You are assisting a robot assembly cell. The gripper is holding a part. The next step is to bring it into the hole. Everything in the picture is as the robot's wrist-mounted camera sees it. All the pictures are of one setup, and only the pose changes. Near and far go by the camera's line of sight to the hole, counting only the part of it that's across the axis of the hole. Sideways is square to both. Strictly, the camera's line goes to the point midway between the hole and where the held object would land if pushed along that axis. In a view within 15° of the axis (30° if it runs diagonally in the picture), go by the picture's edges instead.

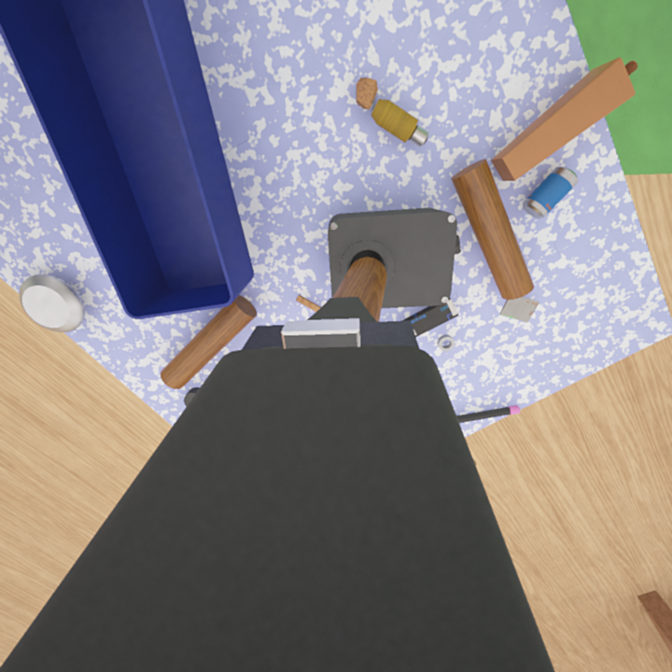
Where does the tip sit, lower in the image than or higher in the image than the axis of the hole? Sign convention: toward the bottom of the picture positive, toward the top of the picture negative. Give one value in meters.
-0.0001
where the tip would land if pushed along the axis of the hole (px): (364, 268)

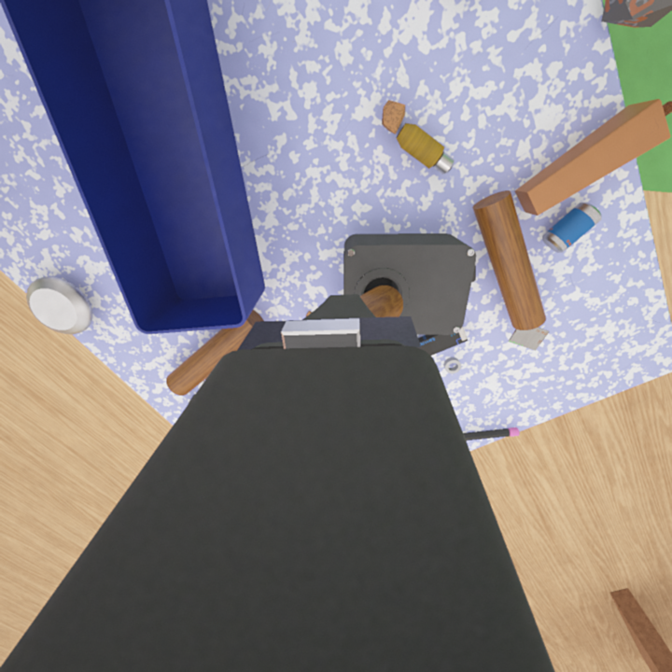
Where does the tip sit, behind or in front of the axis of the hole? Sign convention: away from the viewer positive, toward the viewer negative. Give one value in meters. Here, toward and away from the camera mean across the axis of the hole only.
-0.0001
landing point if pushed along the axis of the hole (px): (381, 295)

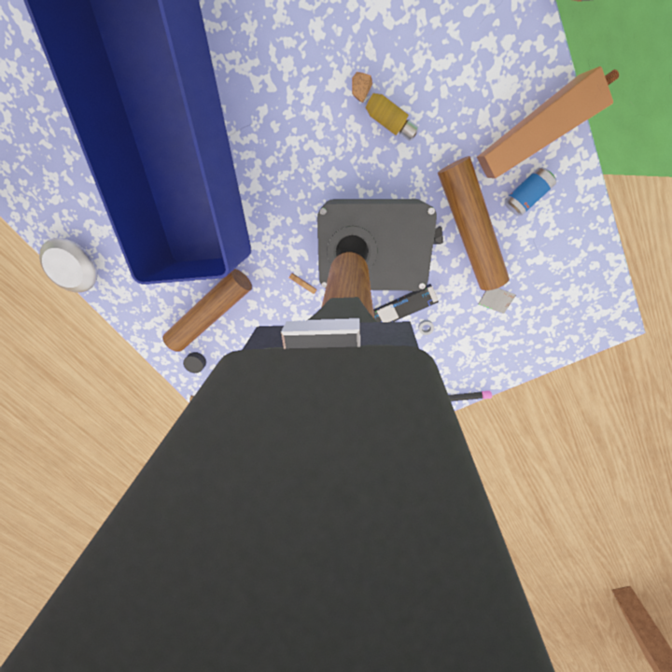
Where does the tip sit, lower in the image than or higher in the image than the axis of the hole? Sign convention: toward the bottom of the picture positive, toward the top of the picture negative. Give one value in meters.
0.0015
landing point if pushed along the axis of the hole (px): (350, 253)

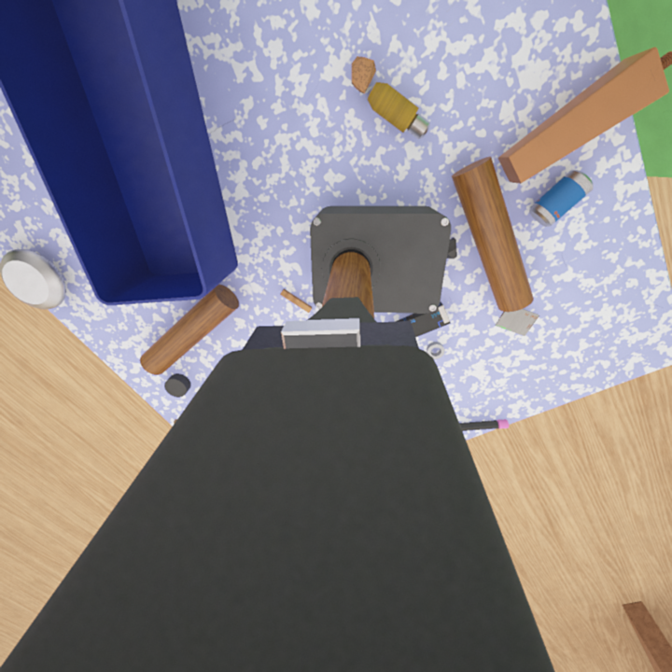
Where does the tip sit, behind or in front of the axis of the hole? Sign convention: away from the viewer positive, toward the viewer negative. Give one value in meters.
0.0000
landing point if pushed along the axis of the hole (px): (351, 269)

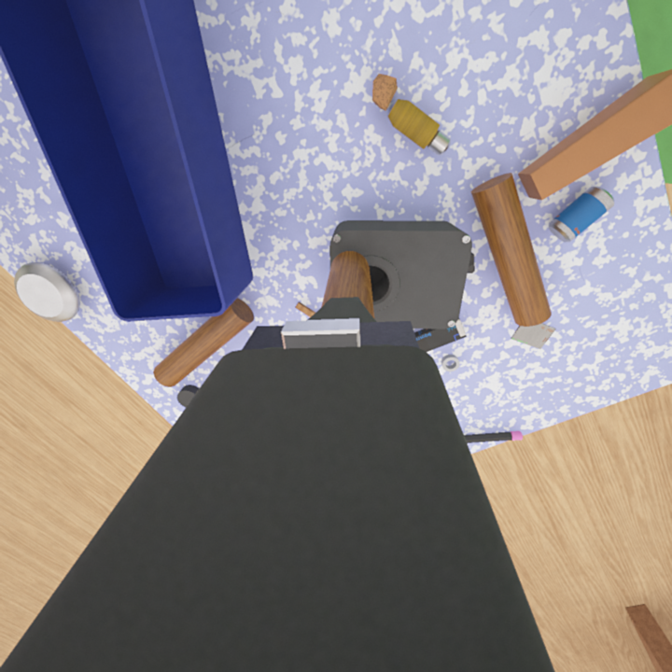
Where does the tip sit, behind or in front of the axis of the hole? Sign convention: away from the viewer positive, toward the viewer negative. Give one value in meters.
-0.0126
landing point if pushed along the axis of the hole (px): (349, 269)

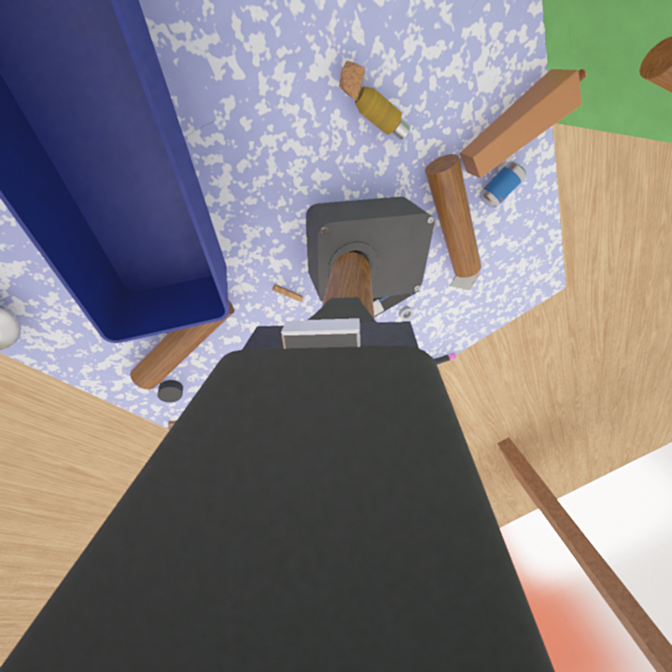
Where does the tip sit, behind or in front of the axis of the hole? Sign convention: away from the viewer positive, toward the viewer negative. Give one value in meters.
-0.0194
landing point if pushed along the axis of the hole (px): (339, 253)
